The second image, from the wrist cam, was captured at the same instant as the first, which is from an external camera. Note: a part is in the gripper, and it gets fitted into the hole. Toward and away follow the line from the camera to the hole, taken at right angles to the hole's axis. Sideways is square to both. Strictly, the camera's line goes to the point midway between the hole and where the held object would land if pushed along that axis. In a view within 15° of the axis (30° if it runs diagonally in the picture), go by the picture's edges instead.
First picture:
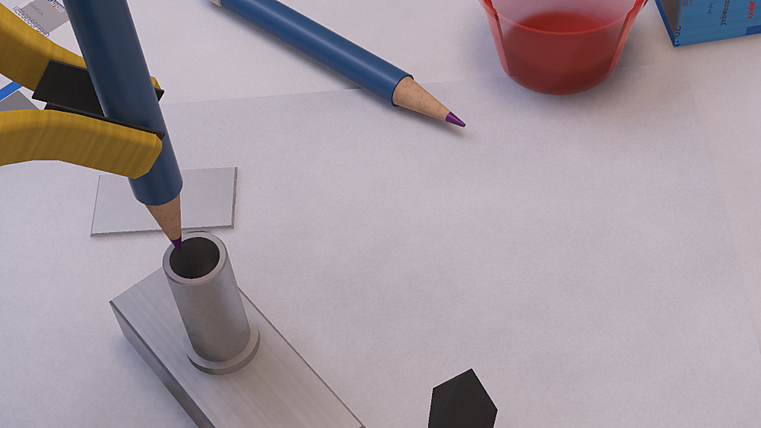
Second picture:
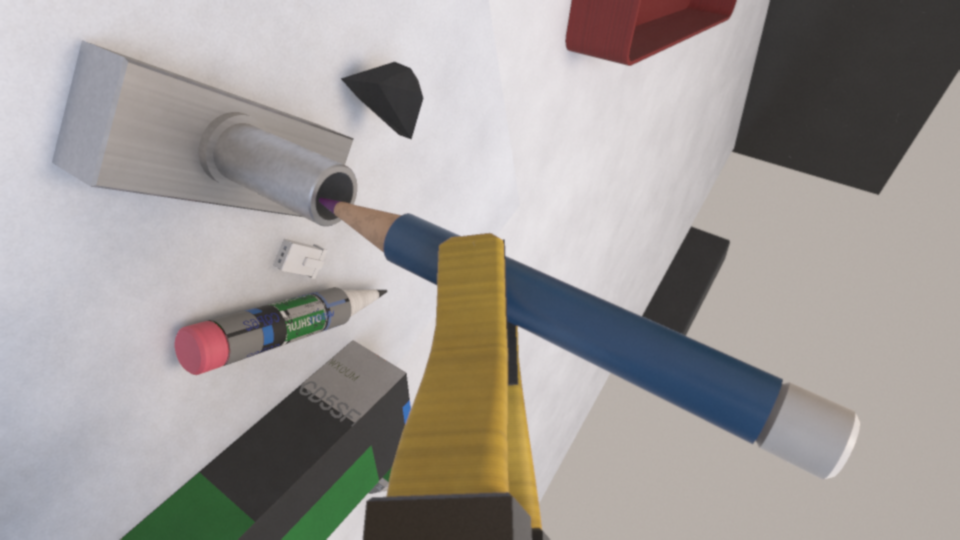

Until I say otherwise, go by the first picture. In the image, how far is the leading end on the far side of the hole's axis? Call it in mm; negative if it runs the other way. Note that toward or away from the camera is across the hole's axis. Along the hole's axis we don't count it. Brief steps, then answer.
The first picture: leading end at (179, 249), hole at (194, 257)
The second picture: leading end at (320, 199), hole at (335, 196)
Let g be the gap along the axis, d the offset away from the first picture's camera, and s the offset to the right in the first picture
s ≈ -2.7 mm
In the first picture it looks 3.0 mm out along the axis: 0.6 g + 0.8 d + 0.01 s = 3.0
In the second picture it looks -2.6 mm out along the axis: 0.75 g - 0.65 d + 0.1 s = -2.6
Solving: g = 0.1 mm, d = 3.7 mm
Final answer: 3.7
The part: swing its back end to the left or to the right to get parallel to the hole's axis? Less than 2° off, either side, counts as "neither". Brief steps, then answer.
Leading end at (179, 249)
50 mm back along its center line: (131, 106)
If it were straight, that would be at (129, 106)
The difference has a component of 1.0 px to the right
At about 5.0 px/mm, that's 1.0 / 5.0 = 0.2 mm
Its back end leans asin(0.2 / 50) = 0° that way
Final answer: neither
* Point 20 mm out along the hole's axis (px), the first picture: (177, 205)
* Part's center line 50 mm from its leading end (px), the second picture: (504, 287)
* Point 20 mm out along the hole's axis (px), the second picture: (399, 226)
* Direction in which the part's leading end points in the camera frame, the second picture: [-0.82, -0.38, 0.42]
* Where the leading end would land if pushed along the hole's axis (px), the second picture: (320, 199)
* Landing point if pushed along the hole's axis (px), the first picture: (179, 249)
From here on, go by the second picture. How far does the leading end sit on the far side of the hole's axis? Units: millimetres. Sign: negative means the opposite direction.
-4.0
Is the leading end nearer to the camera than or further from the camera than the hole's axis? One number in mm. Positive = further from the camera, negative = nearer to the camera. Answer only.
-4.0
